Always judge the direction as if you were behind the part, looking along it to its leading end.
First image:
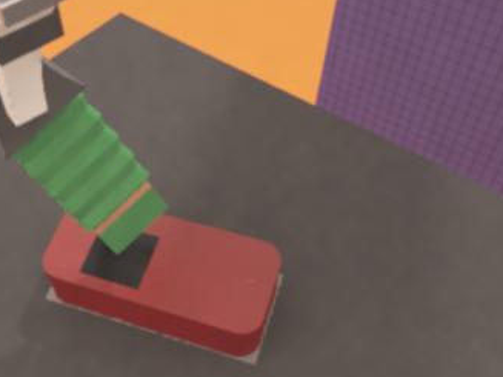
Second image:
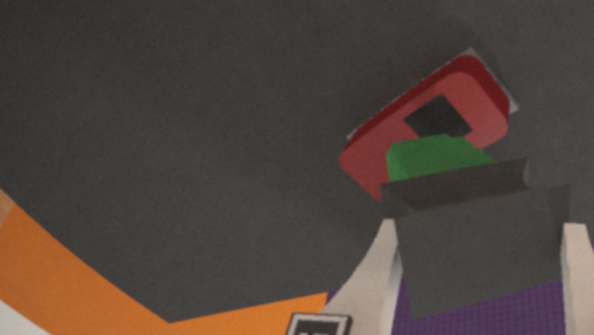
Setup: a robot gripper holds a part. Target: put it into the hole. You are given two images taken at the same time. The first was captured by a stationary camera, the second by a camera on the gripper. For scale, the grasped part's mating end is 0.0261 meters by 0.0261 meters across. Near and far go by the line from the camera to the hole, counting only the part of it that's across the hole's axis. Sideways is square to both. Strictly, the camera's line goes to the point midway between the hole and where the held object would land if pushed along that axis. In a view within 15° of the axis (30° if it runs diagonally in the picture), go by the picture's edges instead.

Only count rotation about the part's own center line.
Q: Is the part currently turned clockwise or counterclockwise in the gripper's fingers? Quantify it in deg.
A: counterclockwise, 3 degrees
